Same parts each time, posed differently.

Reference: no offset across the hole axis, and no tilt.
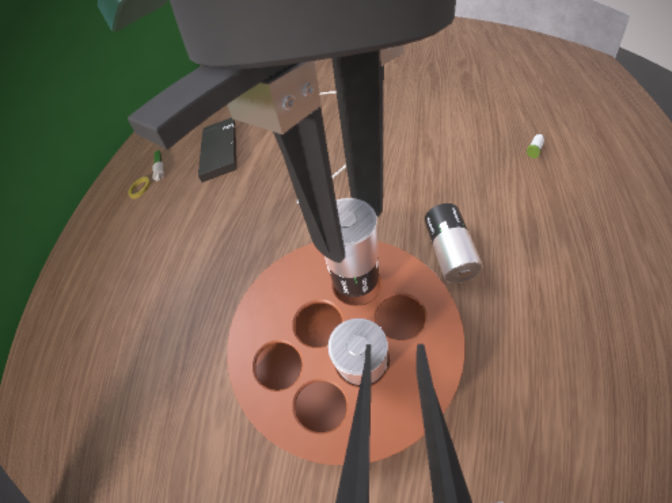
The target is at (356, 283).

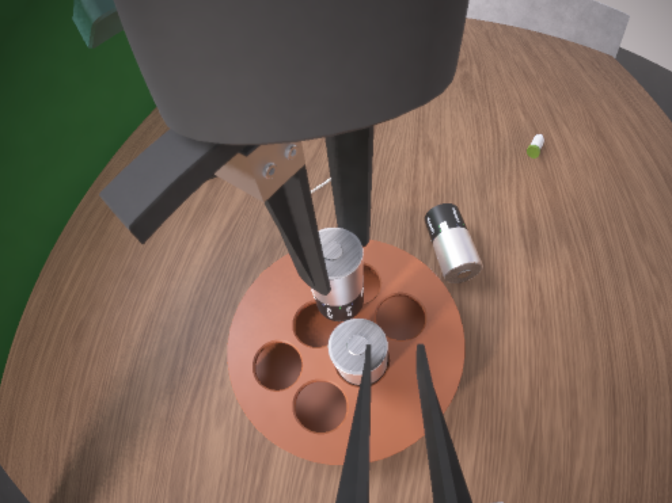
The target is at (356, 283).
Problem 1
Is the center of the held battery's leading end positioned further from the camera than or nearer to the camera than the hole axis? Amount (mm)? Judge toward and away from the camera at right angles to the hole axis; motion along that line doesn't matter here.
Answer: 12 mm nearer
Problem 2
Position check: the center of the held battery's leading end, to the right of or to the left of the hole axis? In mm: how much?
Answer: 14 mm left
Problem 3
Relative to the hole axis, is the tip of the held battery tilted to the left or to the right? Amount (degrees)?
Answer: 3.0 degrees left

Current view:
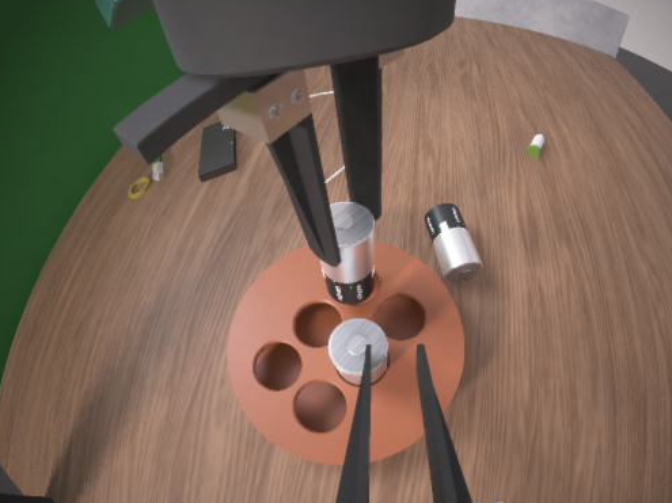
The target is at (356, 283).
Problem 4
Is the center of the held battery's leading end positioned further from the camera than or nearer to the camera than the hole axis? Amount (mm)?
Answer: 6 mm nearer
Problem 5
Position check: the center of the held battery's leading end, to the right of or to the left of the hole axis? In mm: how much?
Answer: 4 mm left
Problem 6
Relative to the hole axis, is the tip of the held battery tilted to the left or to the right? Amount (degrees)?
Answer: 2.4 degrees left

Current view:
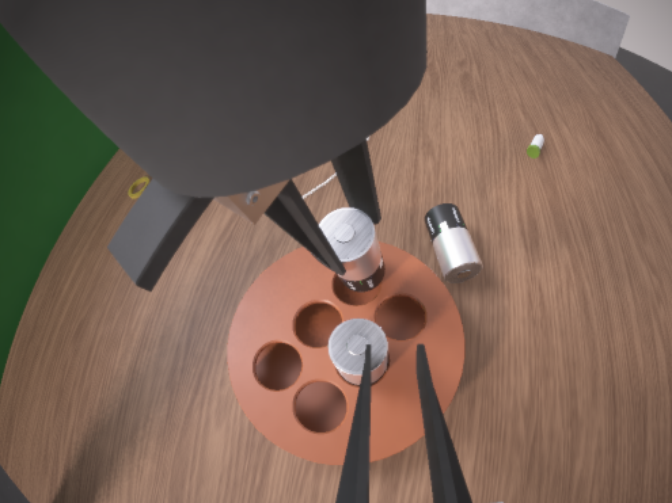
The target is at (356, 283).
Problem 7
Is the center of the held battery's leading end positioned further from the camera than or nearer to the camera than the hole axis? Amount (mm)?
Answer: 7 mm further
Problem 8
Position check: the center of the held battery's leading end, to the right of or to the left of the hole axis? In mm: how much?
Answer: 5 mm right
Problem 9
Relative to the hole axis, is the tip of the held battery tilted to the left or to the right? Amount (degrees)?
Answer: 6.9 degrees right

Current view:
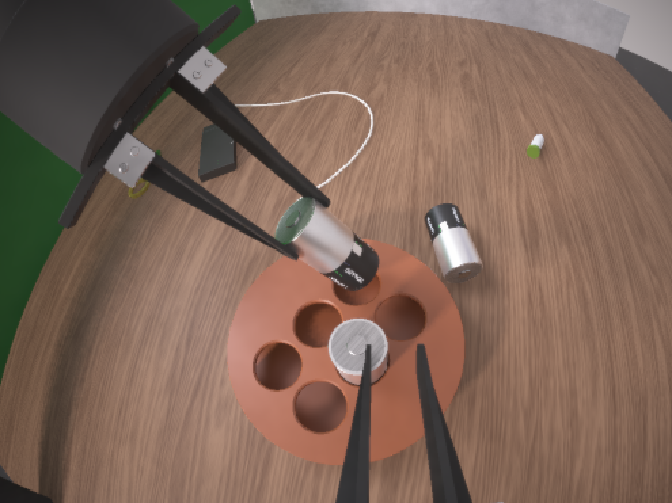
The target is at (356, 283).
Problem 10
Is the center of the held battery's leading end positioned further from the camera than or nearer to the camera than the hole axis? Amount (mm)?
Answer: 0 mm
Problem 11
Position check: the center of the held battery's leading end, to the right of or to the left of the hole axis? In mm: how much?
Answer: 3 mm right
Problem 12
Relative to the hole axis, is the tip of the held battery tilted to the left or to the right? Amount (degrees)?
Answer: 31.9 degrees right

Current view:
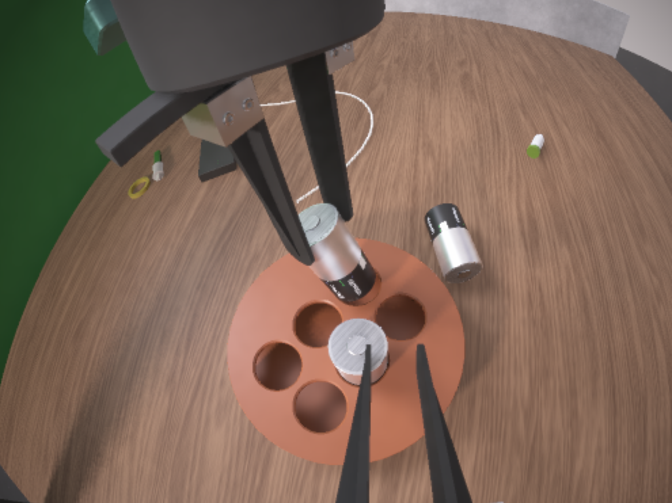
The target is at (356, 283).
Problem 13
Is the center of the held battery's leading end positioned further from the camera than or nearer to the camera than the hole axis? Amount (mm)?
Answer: 3 mm nearer
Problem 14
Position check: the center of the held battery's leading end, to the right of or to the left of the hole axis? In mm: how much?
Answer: 2 mm left
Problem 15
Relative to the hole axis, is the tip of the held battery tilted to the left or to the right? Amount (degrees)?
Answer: 16.9 degrees right

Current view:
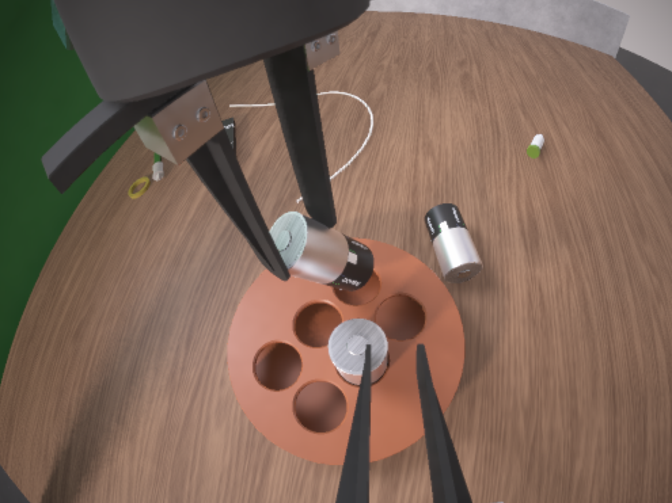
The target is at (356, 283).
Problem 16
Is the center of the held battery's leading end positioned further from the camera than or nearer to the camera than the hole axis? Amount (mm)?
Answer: 0 mm
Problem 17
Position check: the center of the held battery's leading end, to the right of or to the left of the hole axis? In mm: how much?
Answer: 0 mm
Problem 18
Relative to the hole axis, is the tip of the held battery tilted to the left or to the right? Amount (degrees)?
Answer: 32.9 degrees right

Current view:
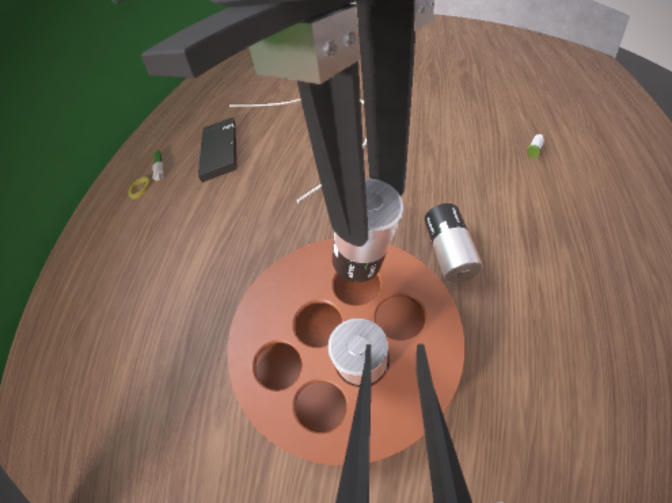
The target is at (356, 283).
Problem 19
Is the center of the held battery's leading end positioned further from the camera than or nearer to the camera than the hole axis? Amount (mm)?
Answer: 3 mm further
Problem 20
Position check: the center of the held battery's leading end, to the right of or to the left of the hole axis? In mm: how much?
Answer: 3 mm right
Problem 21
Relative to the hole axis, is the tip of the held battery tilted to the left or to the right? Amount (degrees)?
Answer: 10.4 degrees left
